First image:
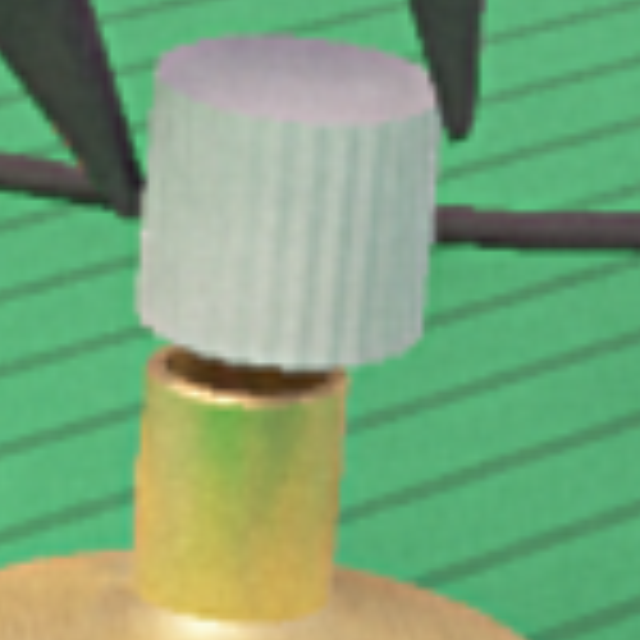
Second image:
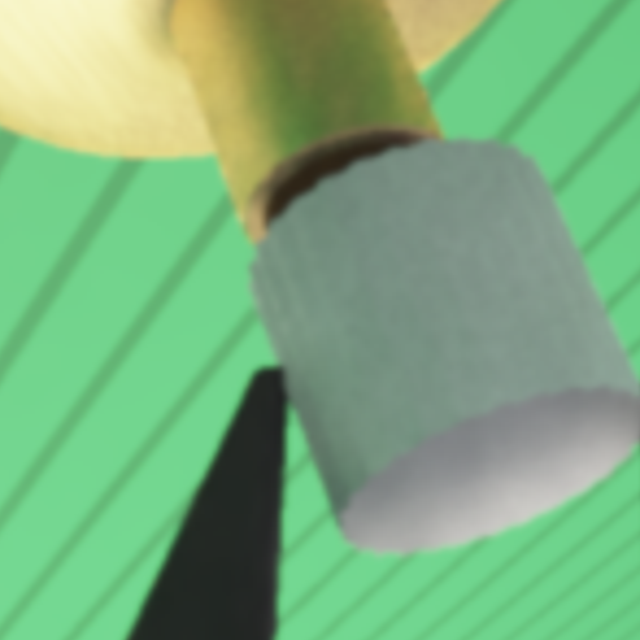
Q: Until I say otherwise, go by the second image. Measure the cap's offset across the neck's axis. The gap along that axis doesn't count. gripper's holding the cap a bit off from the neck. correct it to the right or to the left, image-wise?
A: to the left
